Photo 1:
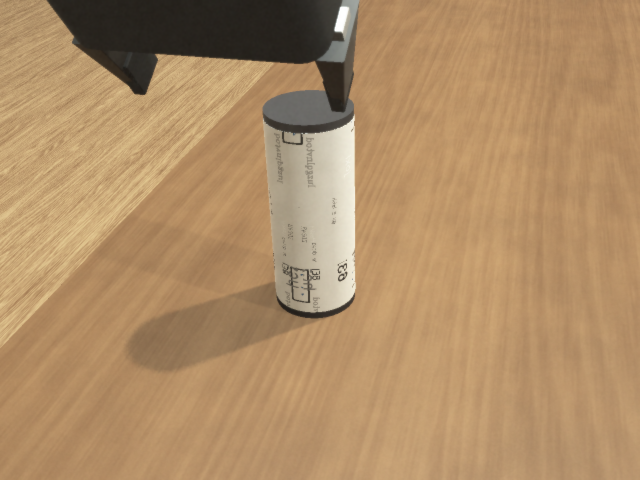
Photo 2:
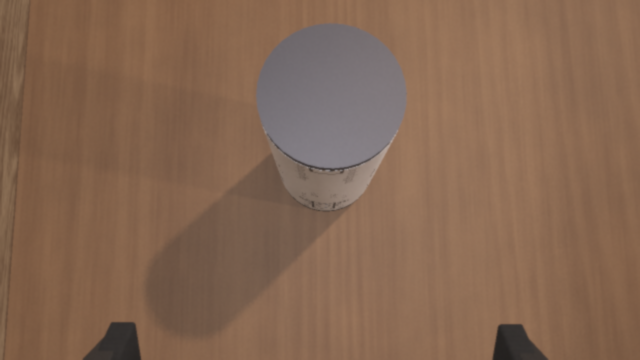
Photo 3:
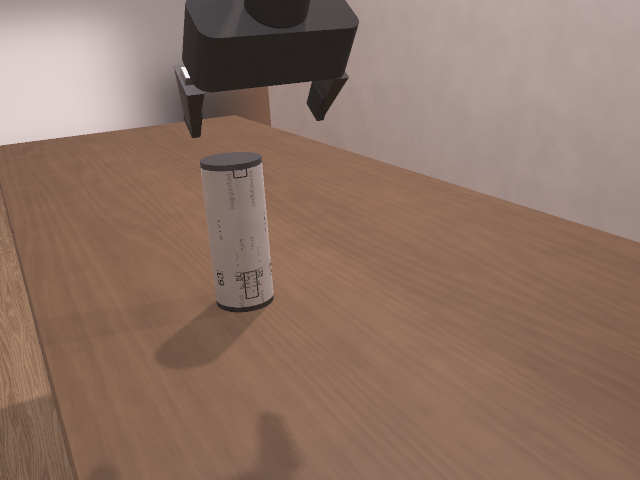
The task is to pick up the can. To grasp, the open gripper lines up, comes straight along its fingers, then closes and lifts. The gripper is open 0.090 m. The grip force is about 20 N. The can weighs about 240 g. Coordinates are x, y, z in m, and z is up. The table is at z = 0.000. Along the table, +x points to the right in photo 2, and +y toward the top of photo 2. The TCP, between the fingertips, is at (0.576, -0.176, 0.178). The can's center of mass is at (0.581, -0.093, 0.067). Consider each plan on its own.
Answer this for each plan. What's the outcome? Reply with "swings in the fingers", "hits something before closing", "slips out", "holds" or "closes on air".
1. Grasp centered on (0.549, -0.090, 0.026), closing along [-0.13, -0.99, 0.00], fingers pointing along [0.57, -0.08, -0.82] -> slips out
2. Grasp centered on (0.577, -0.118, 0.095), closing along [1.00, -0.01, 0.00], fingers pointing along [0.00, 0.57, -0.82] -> slips out
